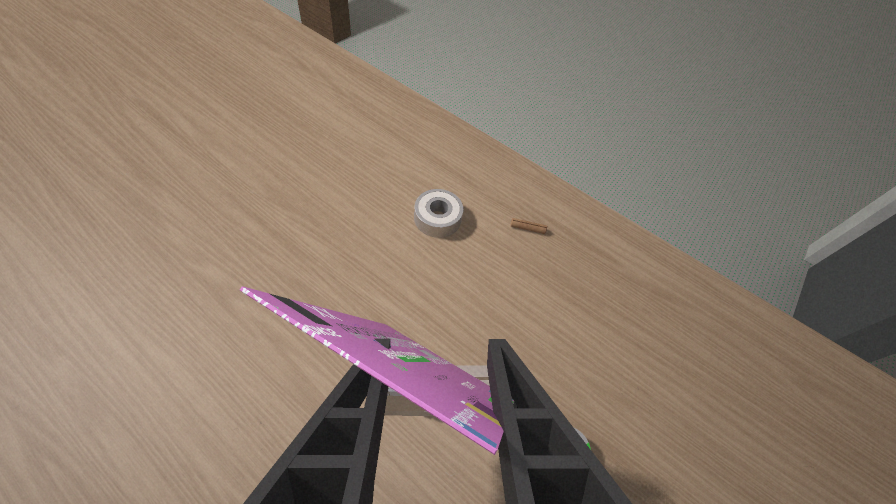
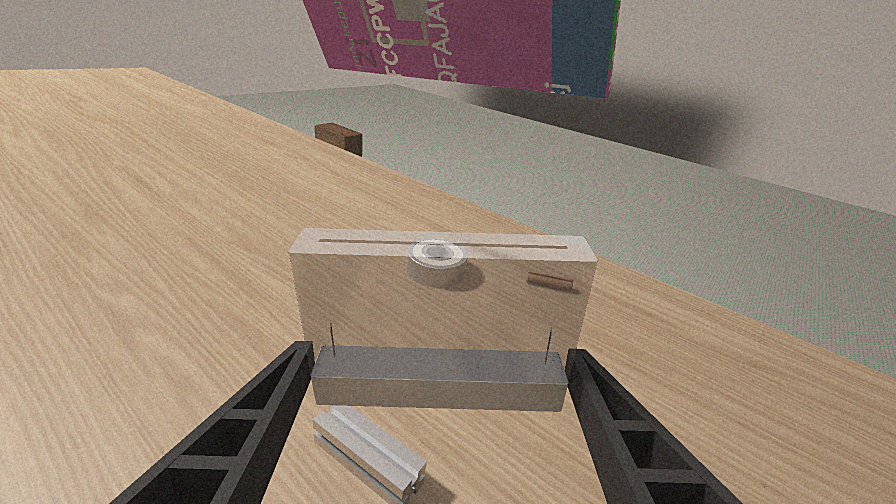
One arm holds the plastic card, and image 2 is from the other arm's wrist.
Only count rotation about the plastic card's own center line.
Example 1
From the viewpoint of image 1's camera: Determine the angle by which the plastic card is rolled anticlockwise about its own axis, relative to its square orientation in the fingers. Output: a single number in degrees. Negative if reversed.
-29
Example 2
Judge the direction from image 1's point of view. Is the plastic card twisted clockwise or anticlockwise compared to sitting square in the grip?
clockwise
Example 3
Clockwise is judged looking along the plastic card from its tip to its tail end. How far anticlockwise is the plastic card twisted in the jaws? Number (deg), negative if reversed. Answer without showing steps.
29
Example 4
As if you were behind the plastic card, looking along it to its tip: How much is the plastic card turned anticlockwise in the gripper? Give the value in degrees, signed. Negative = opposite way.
-29
